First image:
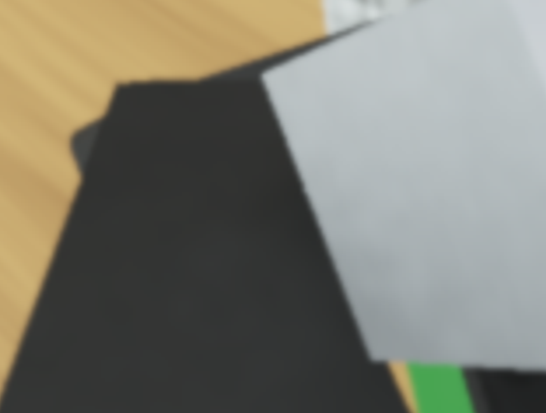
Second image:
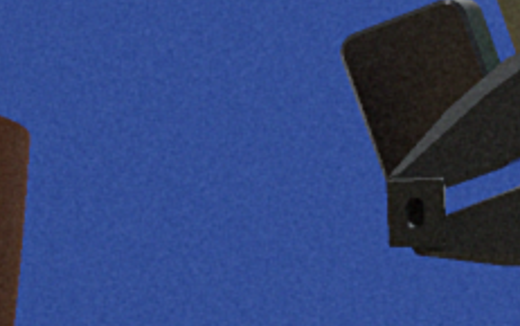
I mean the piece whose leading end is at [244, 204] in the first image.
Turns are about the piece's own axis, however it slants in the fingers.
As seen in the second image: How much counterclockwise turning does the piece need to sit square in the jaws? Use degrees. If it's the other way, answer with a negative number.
18
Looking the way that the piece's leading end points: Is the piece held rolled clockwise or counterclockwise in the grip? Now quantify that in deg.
18° counterclockwise
